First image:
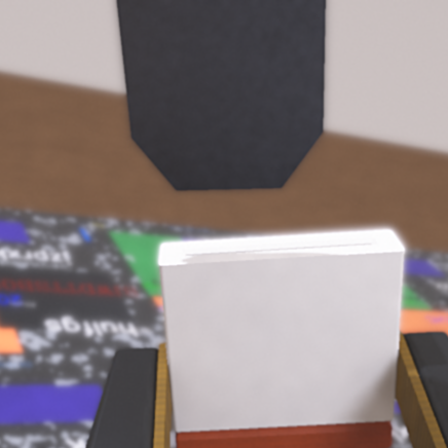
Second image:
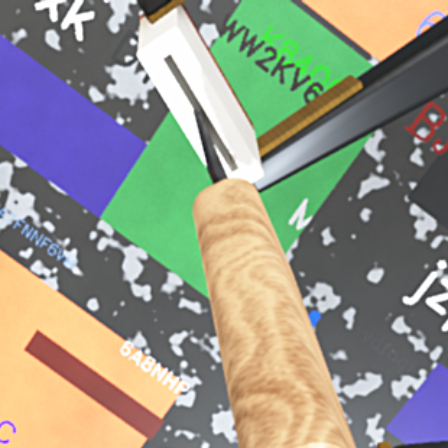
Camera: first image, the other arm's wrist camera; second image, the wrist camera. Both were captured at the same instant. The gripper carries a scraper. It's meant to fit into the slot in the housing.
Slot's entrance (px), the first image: [278, 246]
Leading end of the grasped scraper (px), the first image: [228, 189]
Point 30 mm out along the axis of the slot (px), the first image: [275, 29]
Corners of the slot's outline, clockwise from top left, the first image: [185, 250], [371, 238], [373, 243], [185, 254]
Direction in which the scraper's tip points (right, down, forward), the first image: [0.07, 0.85, 0.52]
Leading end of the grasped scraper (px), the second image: [219, 159]
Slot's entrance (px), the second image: [202, 116]
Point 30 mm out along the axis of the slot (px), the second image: [206, 164]
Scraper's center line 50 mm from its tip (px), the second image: [245, 249]
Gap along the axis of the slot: 9 mm
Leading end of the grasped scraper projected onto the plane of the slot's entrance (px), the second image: [217, 145]
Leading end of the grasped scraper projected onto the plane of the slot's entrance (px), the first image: [231, 248]
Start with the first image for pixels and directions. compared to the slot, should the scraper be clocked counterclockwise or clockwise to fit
counterclockwise
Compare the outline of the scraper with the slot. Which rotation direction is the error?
Clockwise
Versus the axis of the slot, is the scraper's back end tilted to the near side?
Yes
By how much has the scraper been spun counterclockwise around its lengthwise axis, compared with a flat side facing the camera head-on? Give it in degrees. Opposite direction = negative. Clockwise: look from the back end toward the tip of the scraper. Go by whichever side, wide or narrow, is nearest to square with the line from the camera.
-6
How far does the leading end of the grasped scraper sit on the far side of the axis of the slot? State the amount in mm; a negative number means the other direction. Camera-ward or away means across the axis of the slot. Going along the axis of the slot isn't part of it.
0
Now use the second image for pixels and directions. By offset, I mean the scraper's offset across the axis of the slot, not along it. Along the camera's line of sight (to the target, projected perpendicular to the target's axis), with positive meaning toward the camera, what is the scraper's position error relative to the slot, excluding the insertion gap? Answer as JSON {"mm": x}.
{"mm": -7}
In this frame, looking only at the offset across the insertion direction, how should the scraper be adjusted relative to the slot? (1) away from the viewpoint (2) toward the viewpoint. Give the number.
2
